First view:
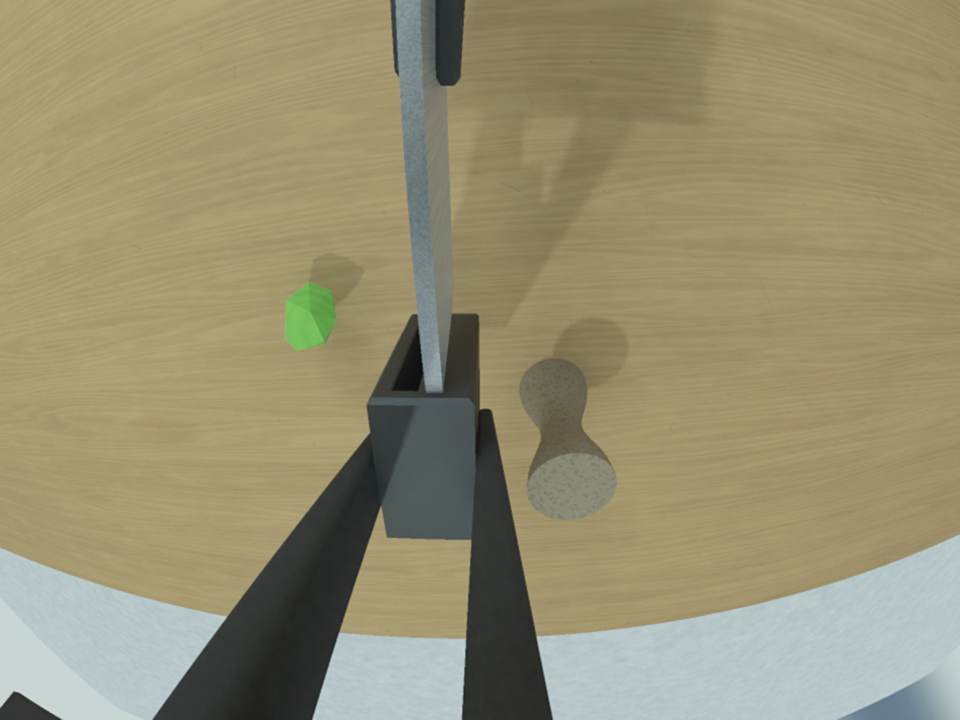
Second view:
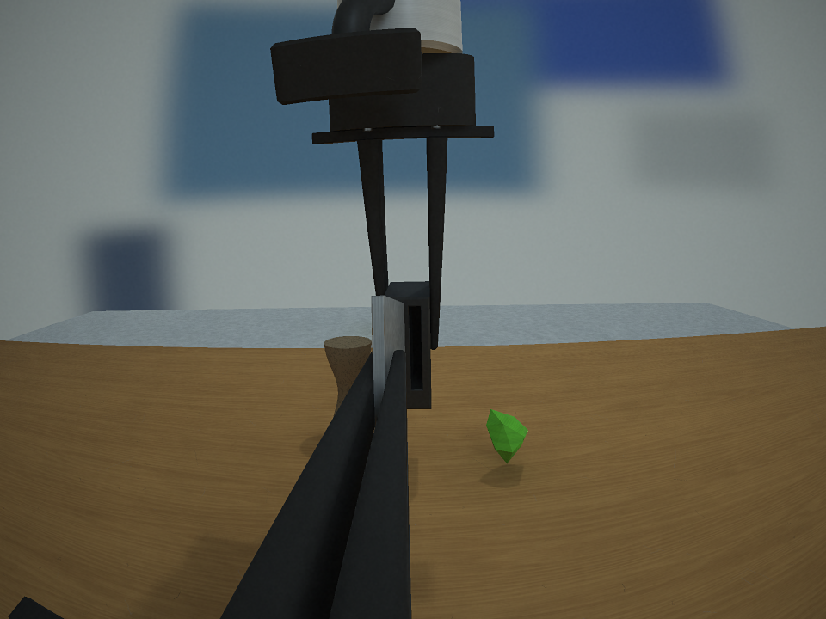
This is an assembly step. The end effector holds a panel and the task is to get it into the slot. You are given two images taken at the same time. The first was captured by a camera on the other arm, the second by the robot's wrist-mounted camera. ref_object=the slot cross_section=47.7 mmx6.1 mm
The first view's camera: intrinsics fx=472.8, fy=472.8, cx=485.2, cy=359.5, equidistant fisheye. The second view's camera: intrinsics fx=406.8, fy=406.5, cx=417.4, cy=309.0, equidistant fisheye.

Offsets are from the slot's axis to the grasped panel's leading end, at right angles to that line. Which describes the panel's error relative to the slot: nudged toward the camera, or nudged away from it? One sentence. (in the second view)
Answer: It's nudged toward the camera.

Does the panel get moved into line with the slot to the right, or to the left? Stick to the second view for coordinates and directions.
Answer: right

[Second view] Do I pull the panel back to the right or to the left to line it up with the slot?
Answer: right

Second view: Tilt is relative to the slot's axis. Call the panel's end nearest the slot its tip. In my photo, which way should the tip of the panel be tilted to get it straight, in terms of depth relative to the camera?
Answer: Toward the camera

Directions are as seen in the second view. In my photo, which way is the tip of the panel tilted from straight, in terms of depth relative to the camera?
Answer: Away from the camera

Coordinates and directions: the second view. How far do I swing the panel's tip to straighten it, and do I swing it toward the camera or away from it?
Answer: 15.6°, toward the camera

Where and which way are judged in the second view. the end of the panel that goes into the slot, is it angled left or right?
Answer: right

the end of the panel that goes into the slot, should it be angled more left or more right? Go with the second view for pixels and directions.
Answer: left

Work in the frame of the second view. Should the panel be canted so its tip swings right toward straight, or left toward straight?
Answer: Left
